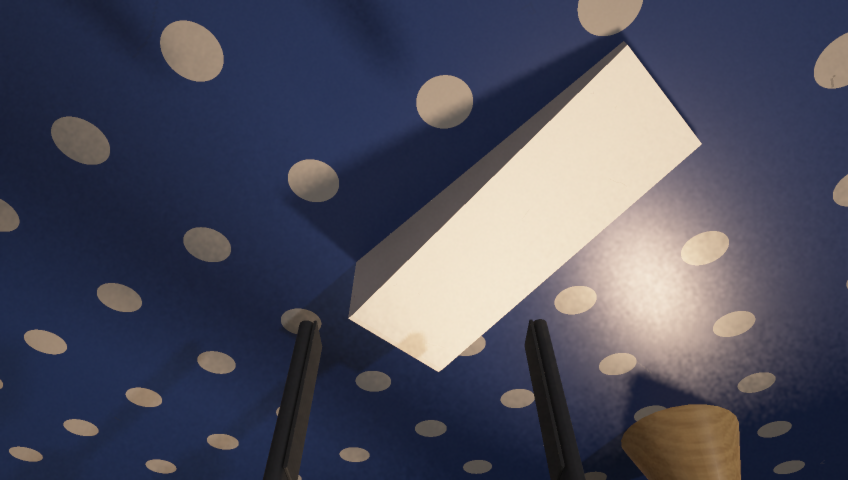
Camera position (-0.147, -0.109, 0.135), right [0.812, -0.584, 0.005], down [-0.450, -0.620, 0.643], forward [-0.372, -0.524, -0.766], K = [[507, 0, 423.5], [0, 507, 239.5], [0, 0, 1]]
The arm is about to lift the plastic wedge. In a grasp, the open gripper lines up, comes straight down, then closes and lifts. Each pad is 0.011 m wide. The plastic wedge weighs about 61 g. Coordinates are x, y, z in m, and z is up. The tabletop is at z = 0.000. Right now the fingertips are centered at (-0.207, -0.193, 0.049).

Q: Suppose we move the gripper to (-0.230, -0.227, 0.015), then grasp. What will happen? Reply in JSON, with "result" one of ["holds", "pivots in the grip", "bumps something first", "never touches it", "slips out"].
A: {"result": "slips out"}

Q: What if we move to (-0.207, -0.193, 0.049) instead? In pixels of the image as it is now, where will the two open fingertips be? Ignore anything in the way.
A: (318, 334) and (525, 332)

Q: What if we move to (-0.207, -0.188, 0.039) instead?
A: (312, 293) and (511, 292)
